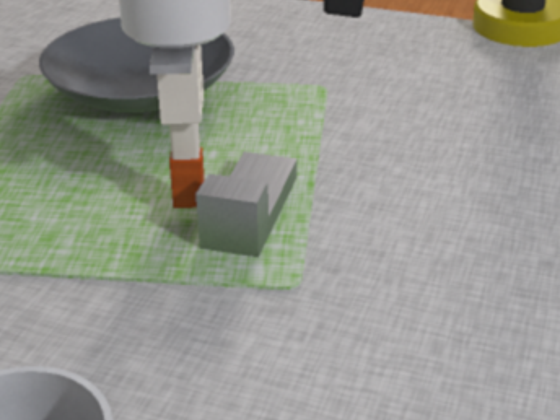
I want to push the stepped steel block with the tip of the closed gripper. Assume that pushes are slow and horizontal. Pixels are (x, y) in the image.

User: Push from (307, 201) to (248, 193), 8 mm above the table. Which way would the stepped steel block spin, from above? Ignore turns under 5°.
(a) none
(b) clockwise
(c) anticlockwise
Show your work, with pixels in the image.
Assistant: In the image, it goes mostly left.
The center of mass is at (245, 202). Projected to the push's height, it's at (245, 209).
The push's line passes above the center of mass.
Pushing left, above the center of mass, turns it counterclockwise.
Answer: c
